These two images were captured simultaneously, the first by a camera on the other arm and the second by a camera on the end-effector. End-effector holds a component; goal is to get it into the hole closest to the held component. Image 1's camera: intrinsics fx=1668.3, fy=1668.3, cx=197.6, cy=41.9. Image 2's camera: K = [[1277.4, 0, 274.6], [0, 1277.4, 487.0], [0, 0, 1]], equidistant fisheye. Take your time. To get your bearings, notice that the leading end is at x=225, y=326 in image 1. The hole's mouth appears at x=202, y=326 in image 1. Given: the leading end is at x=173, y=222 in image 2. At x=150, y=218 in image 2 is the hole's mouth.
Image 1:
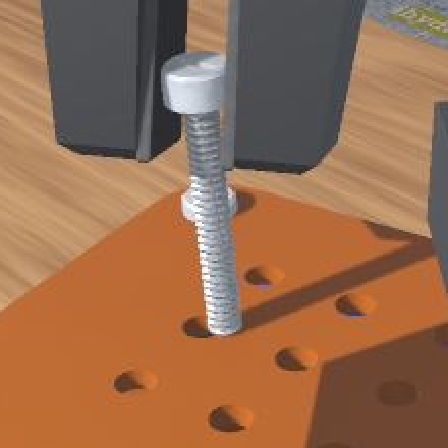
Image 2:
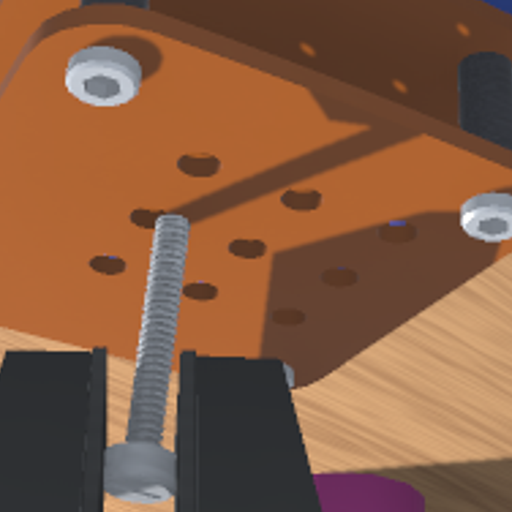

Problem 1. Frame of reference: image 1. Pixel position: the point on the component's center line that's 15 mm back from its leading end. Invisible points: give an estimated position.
x=207, y=167
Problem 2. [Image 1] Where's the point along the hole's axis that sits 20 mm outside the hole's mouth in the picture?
x=187, y=113
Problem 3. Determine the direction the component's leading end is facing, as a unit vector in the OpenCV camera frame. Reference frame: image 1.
[0.10, 0.92, 0.39]
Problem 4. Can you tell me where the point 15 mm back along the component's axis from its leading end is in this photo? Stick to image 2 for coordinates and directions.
x=151, y=383
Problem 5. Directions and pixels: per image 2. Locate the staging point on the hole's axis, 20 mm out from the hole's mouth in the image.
x=129, y=438
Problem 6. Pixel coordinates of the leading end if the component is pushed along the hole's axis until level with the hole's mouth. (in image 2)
x=173, y=220
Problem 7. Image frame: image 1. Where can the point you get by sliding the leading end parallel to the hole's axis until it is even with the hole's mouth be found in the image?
x=225, y=328
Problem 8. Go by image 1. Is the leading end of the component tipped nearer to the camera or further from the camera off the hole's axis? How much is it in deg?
nearer, 1 deg
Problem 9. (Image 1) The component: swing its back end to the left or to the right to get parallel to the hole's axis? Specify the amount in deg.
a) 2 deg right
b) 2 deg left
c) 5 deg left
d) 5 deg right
a
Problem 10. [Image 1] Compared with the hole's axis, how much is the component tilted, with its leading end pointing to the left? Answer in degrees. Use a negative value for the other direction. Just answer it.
-2
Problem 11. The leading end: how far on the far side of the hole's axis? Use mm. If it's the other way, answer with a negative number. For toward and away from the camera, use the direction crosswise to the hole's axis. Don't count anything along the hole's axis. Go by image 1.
-0.5
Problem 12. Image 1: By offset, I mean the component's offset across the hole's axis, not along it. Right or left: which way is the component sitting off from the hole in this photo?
right
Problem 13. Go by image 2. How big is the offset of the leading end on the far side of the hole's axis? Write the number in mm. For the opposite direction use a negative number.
0.0
